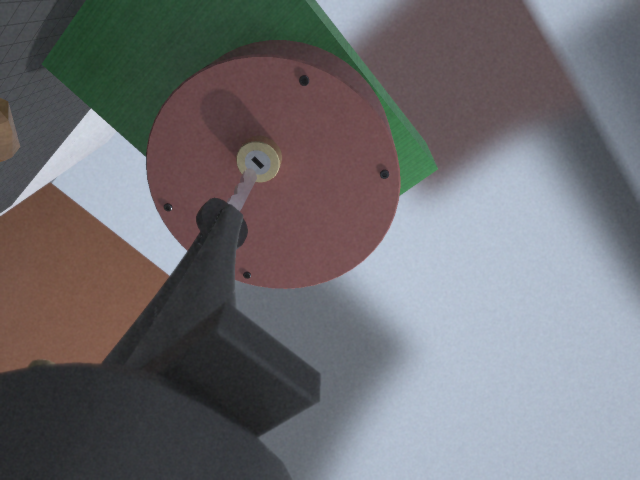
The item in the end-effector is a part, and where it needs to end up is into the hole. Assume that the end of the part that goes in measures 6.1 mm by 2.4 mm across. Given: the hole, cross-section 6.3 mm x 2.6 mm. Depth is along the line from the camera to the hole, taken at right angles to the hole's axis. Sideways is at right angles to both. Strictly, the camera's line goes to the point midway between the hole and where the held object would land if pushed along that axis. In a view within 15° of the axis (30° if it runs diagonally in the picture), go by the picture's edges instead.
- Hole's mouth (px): (257,162)
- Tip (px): (252,171)
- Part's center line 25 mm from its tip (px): (236,200)
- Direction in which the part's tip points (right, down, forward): [0.13, -0.57, 0.81]
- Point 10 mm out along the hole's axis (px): (253,171)
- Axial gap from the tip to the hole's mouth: 10.5 mm
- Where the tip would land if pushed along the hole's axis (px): (256,162)
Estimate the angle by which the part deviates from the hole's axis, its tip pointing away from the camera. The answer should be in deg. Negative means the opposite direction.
-5
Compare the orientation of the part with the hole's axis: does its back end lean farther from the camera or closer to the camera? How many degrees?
Farther, 5°
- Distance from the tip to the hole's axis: 0.6 mm
